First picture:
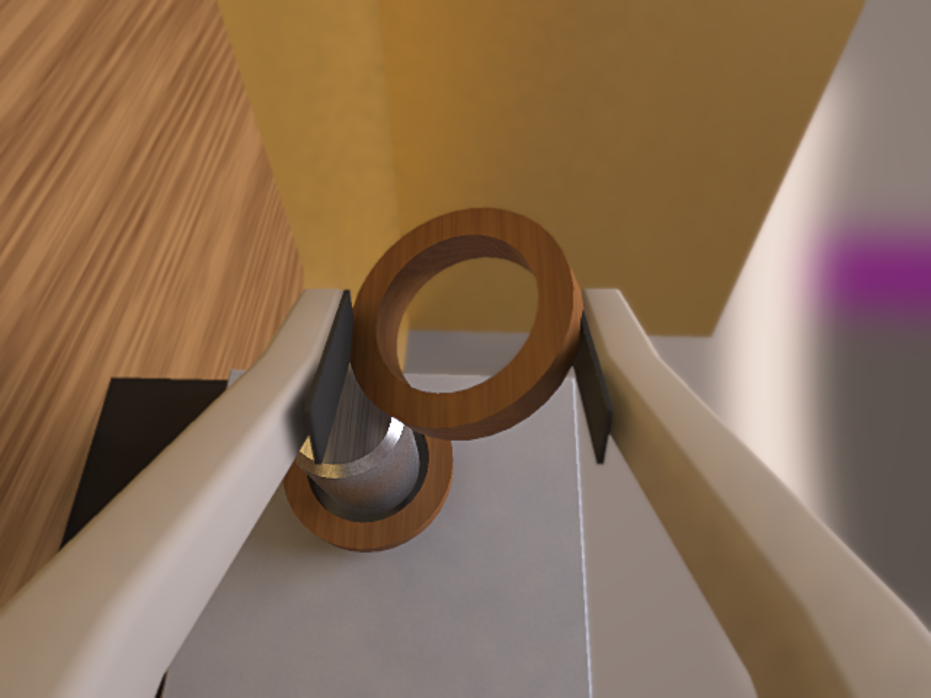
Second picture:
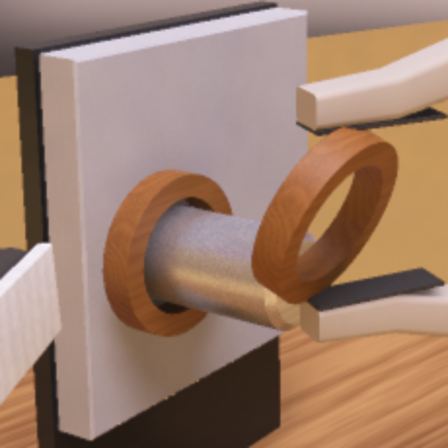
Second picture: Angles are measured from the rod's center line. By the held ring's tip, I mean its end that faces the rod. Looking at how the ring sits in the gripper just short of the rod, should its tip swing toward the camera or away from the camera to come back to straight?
Its tip should swing 9° away from the camera.
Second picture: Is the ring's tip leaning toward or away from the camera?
It's leaning toward the camera.
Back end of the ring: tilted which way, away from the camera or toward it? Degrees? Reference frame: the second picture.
Away from the camera, 9°
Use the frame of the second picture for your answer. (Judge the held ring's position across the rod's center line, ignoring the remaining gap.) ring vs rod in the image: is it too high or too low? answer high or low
high
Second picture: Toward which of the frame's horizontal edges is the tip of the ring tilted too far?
Toward the top edge
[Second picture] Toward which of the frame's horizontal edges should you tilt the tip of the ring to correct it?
Toward the bottom edge
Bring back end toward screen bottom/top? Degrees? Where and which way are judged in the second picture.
Toward screen top, 20°
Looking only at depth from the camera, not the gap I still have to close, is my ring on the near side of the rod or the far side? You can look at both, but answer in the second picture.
It's on the near side.
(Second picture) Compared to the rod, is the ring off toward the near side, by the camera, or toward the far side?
Toward the near side, 21 mm.
